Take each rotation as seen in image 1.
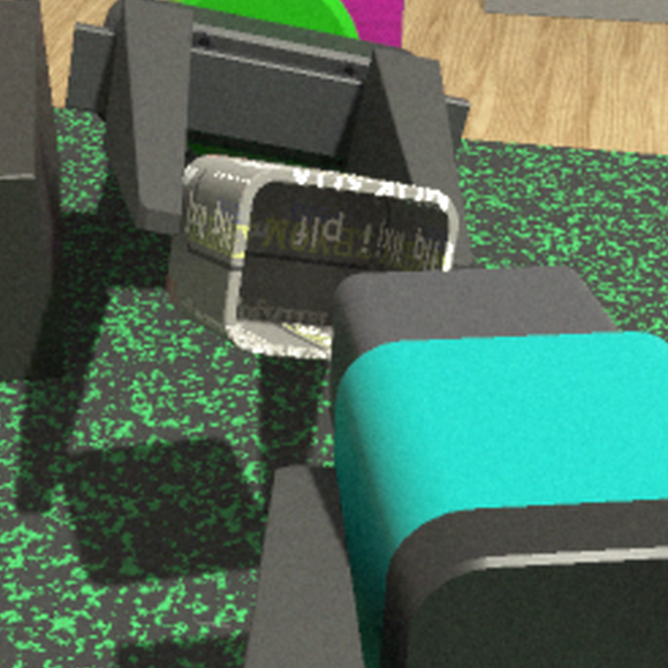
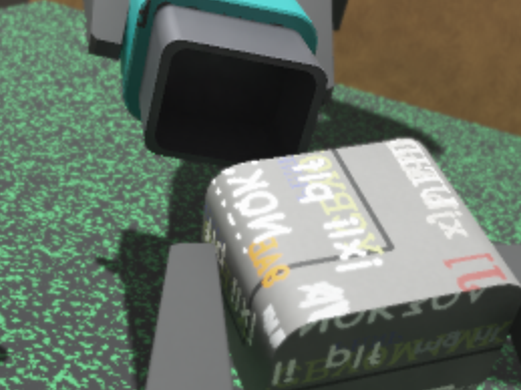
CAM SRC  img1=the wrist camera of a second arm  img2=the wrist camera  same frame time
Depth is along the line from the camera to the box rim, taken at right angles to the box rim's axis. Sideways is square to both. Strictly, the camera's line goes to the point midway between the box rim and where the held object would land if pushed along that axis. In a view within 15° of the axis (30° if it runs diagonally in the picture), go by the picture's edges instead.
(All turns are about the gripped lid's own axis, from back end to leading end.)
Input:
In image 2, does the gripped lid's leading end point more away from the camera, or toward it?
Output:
Away

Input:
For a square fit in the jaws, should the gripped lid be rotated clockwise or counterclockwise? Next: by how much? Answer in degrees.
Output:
Clockwise, 2.0 deg
